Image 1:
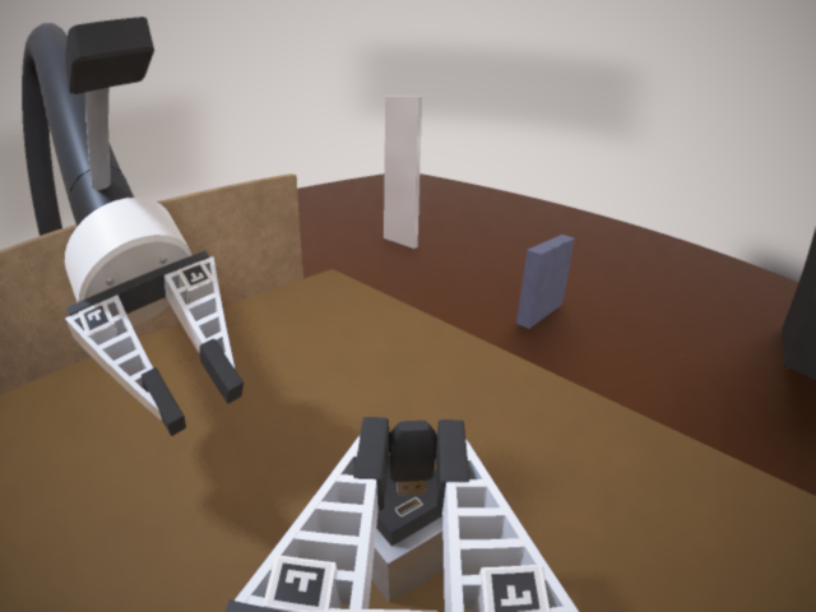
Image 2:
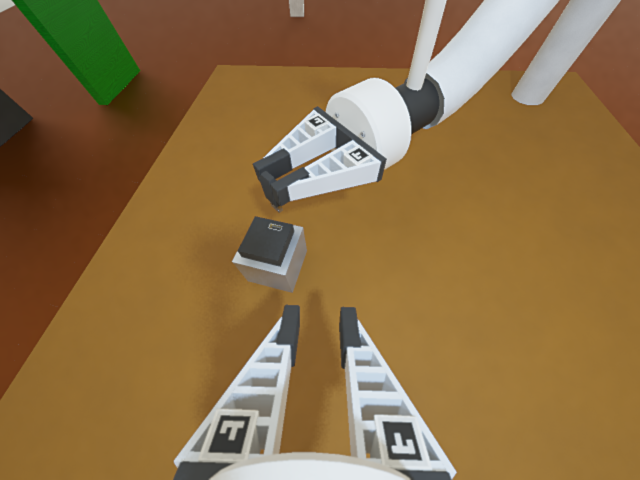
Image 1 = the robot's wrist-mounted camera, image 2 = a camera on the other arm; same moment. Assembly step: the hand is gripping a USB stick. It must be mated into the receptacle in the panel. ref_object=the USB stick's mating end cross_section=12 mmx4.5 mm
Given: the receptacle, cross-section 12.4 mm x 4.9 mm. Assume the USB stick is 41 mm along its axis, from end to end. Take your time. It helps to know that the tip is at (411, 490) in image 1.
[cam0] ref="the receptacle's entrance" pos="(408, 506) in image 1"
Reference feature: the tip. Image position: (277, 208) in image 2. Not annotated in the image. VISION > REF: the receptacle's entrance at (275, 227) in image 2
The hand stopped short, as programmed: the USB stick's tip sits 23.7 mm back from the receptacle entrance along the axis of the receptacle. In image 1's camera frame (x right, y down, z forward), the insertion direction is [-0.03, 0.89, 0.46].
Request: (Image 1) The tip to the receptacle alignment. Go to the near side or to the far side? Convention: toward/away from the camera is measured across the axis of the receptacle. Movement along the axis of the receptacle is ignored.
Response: Far side
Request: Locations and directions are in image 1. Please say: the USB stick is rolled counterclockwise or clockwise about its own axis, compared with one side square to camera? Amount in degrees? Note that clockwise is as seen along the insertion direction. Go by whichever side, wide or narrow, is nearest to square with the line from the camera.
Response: 8° counterclockwise
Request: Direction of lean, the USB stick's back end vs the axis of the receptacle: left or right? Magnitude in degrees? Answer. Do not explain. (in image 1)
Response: 0°
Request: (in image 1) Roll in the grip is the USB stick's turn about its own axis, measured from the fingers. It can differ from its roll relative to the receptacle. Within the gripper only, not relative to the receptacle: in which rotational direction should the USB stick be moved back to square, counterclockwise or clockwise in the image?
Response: Clockwise
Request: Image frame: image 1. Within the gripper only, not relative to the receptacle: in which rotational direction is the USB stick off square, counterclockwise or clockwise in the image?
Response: Counterclockwise
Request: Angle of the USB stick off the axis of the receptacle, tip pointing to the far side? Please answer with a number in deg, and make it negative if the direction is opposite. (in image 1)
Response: 0
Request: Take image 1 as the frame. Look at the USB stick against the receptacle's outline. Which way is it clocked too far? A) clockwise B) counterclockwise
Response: A
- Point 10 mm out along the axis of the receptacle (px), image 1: (409, 495)
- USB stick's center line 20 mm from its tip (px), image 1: (412, 461)
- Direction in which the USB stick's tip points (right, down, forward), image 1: [-0.03, 0.89, 0.46]
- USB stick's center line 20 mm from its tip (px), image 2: (272, 193)
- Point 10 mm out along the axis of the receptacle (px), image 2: (273, 221)
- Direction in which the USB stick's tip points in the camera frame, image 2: [0.03, 0.51, 0.86]
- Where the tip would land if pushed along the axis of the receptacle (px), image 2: (281, 222)
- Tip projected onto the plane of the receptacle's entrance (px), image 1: (410, 519)
